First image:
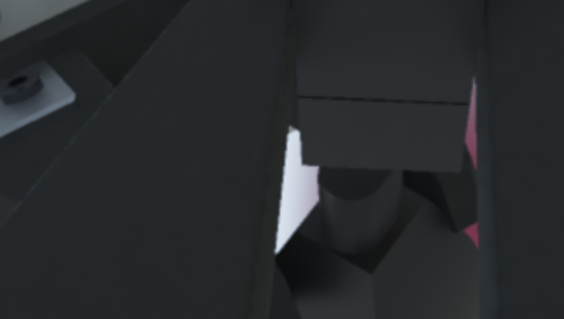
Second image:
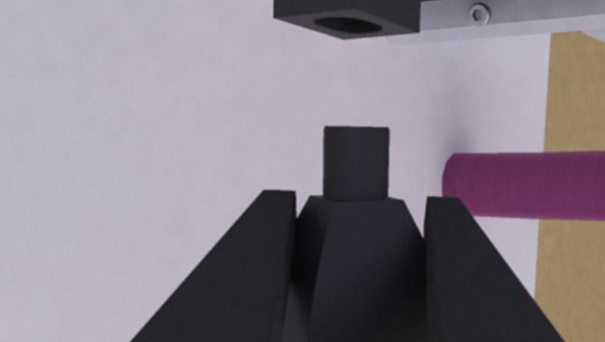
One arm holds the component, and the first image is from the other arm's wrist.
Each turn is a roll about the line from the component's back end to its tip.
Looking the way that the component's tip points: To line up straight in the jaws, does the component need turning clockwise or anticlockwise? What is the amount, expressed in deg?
anticlockwise, 25°
